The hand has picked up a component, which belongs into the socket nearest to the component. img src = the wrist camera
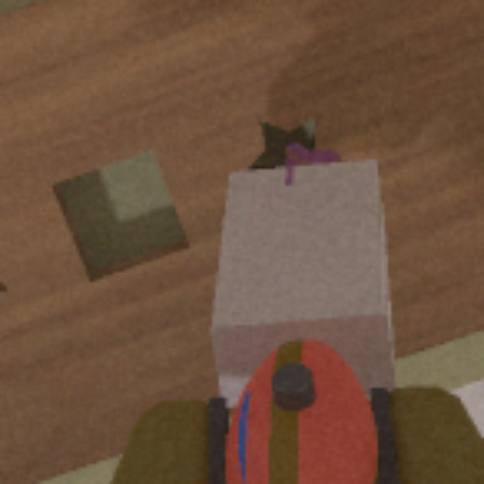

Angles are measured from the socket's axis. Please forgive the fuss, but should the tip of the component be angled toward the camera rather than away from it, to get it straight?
No
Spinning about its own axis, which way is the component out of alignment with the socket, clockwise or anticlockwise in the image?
It's out clockwise.
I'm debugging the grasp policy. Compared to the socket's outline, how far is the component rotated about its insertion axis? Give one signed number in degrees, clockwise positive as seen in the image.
13°
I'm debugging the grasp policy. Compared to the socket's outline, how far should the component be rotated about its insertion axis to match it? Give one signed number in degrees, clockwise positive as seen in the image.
-13°
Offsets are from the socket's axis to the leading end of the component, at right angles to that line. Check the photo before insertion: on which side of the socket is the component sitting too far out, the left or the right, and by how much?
The right, 1.8 mm
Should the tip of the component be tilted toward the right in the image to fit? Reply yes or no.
no
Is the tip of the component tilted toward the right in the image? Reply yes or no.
yes
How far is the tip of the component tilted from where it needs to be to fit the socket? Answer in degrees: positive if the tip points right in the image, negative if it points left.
+2°
